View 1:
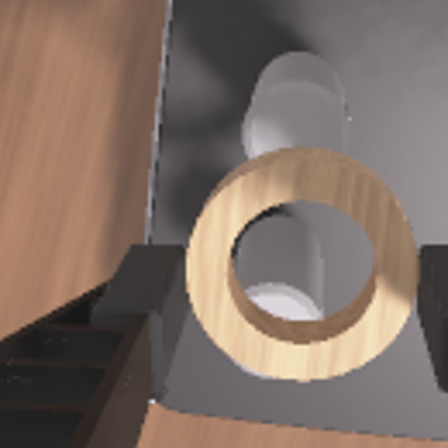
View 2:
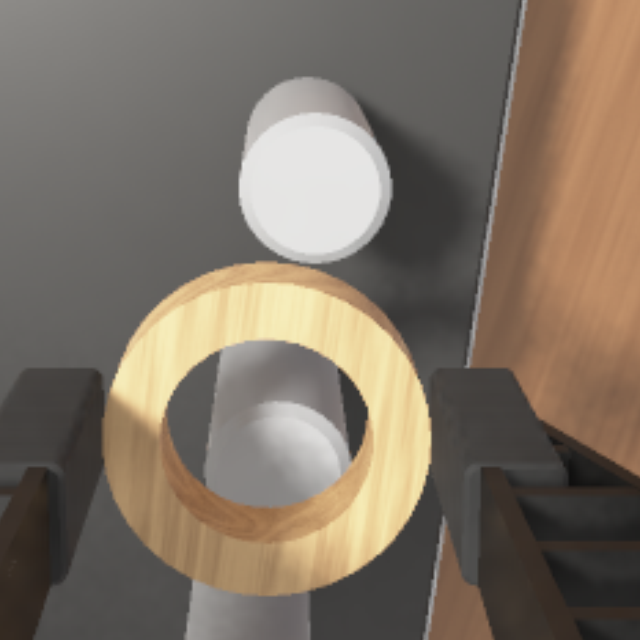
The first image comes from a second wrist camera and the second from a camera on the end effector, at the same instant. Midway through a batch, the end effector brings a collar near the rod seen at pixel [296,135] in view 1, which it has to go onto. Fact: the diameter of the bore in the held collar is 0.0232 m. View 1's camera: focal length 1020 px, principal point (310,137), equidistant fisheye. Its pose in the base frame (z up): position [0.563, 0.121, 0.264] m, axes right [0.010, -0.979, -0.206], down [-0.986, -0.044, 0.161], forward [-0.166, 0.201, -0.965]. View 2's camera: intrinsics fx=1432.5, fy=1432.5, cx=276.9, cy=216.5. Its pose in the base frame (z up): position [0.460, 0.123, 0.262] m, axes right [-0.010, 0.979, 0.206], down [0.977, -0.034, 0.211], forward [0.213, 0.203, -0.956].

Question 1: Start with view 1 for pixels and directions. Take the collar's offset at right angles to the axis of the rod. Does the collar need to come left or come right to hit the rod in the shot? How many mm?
Left, 1 mm
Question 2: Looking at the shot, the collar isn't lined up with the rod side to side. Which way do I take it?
Left
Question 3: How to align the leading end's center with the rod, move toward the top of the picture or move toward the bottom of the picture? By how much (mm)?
16 mm up
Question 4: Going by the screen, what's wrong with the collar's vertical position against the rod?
It's low
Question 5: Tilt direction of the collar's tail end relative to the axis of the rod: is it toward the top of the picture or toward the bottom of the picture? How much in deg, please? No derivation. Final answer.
0°
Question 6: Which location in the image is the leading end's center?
(302,254)
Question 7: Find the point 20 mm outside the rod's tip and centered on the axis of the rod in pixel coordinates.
(294,159)
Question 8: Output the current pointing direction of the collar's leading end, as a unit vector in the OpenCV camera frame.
[0.00, -0.19, 0.98]
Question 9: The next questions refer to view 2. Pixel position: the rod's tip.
(278,476)
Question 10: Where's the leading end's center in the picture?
(267,412)
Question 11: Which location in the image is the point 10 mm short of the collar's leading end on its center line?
(266,442)
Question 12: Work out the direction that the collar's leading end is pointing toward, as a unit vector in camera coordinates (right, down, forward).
[0.00, -0.19, 0.98]
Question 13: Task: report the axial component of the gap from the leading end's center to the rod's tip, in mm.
20
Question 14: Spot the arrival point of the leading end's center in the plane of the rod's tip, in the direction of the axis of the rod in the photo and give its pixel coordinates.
(268,361)
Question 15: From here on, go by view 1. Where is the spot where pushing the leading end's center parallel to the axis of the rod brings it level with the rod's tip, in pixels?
(303,220)
